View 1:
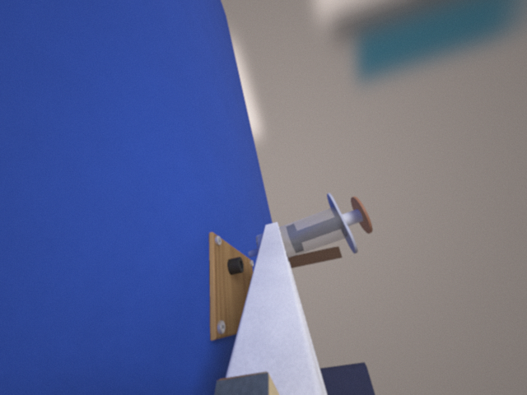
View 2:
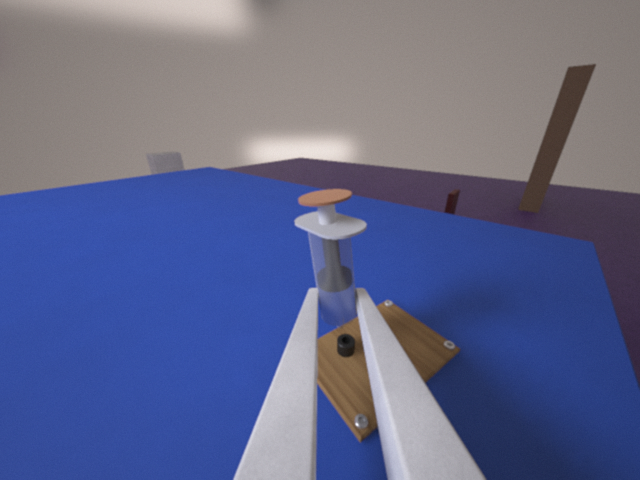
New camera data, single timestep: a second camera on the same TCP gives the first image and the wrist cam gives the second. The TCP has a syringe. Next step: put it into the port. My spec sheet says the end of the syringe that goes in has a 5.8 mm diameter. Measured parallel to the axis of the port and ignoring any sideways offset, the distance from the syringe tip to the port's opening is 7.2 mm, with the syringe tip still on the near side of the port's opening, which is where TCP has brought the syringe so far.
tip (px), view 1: (249, 254)
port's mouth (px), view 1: (241, 264)
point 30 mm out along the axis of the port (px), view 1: (278, 256)
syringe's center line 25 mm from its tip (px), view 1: (278, 244)
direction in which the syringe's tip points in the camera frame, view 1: [-0.92, 0.37, 0.15]
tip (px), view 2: (340, 326)
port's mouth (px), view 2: (346, 340)
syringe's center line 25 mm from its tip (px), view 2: (336, 296)
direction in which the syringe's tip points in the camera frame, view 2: [0.13, 0.91, 0.39]
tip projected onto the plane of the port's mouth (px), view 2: (340, 334)
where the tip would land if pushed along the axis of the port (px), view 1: (240, 256)
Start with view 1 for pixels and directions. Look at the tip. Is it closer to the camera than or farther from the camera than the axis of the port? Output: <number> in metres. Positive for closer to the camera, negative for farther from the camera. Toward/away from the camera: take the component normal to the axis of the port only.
-0.0019
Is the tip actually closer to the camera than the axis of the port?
no
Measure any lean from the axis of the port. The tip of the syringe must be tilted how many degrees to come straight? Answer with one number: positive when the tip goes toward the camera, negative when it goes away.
+3°
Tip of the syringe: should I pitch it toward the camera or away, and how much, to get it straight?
Toward, 3°
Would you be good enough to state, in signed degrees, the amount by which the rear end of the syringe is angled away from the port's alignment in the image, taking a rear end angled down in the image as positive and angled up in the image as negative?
-7°
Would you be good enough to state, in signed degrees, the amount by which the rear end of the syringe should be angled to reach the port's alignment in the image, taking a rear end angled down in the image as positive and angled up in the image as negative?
+7°
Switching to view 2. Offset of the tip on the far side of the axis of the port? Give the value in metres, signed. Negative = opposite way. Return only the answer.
+0.0049
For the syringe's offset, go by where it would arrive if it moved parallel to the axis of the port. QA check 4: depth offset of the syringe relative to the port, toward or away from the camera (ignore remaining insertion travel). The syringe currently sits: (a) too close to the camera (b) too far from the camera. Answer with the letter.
b
